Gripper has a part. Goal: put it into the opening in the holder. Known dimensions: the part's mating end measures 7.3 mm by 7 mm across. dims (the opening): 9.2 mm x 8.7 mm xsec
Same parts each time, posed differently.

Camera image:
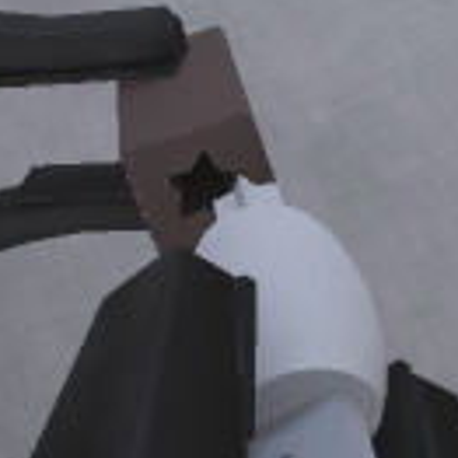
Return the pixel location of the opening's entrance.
[204, 188]

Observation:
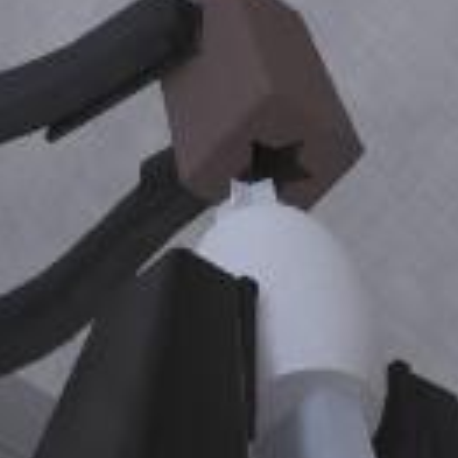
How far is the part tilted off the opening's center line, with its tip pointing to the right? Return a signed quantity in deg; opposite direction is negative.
1.7
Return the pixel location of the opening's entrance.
[274, 169]

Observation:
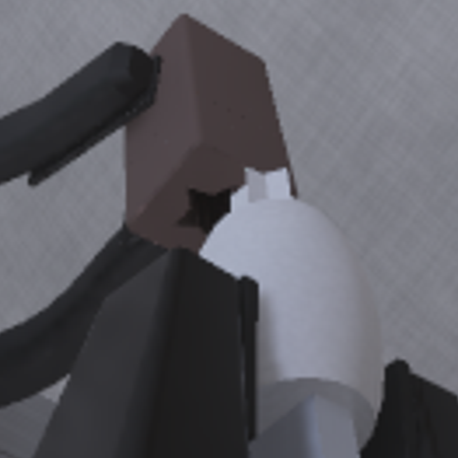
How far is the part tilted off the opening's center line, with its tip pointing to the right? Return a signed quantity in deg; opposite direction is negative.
2.8
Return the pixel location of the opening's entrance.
[212, 213]

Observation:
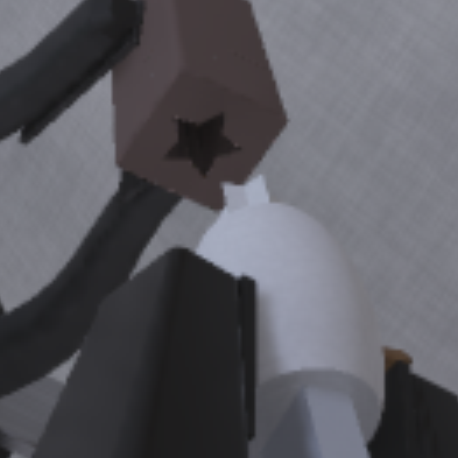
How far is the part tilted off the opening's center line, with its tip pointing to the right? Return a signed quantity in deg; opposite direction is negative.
0.0
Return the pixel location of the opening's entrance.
[201, 144]

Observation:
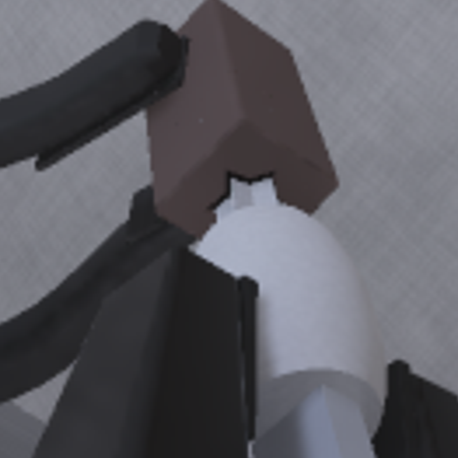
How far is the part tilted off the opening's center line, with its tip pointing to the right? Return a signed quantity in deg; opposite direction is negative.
0.0
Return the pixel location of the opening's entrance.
[248, 199]

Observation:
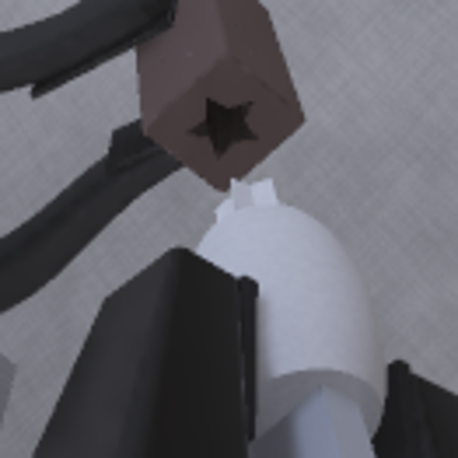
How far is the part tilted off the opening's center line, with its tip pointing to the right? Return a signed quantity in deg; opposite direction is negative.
0.0
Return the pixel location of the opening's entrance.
[224, 126]

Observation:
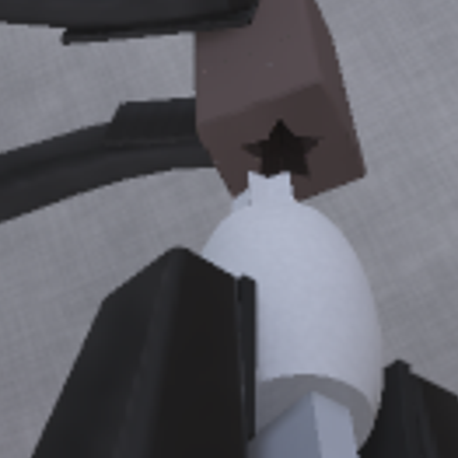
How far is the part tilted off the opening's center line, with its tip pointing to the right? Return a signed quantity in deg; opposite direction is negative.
0.0
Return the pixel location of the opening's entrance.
[282, 153]

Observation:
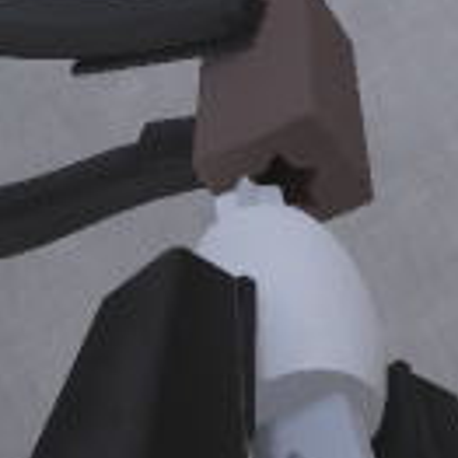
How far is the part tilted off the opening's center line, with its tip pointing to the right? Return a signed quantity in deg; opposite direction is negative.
-7.9
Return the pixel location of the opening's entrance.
[283, 185]
